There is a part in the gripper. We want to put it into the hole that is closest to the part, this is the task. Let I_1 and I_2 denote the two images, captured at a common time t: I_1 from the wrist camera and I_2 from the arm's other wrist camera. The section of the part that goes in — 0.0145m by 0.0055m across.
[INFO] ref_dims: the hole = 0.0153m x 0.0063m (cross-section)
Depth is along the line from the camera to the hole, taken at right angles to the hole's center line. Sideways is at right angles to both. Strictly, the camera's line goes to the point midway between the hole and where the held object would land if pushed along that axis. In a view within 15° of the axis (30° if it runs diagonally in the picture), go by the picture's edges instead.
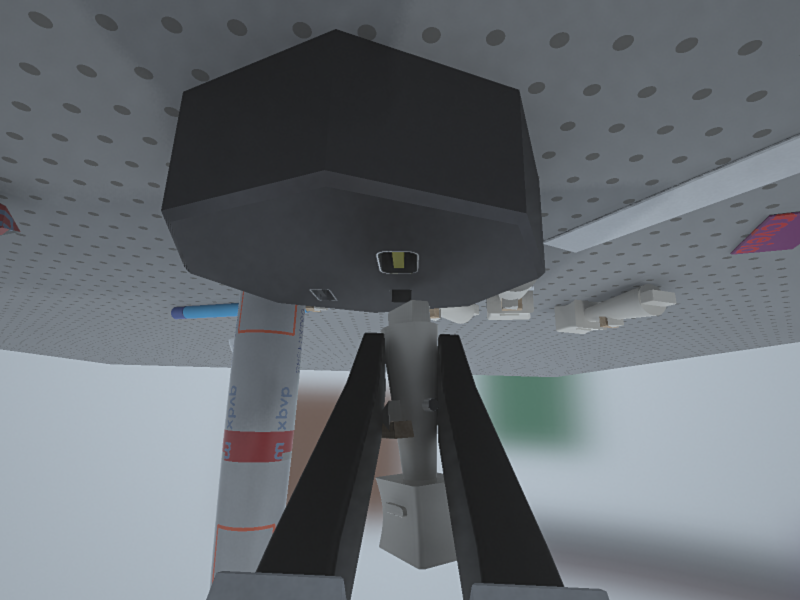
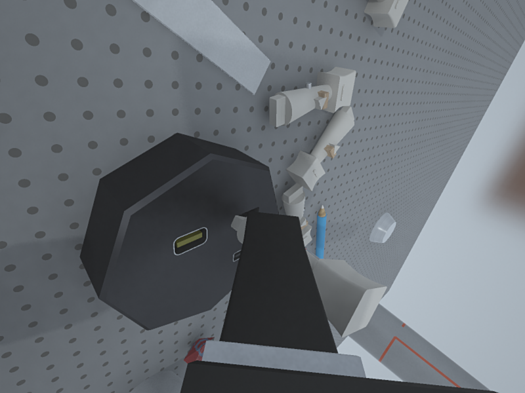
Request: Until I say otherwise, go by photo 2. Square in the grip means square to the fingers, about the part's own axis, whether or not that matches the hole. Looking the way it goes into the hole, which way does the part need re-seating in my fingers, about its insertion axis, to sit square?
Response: Counterclockwise
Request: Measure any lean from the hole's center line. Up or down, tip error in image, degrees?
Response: Down 2°
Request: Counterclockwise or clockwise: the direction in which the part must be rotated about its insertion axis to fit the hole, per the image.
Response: counterclockwise
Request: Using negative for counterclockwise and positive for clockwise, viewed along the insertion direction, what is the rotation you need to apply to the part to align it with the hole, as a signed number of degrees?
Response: -30°
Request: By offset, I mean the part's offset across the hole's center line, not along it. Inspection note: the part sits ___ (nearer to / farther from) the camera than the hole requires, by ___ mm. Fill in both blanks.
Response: Nearer to, 5.5 mm
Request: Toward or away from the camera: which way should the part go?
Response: Away from the camera
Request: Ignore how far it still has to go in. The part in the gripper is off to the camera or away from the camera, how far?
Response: To the camera, 5.5 mm.
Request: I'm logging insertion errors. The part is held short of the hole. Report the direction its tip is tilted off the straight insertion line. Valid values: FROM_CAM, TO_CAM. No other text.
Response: FROM_CAM
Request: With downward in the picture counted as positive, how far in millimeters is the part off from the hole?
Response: +3.0 mm
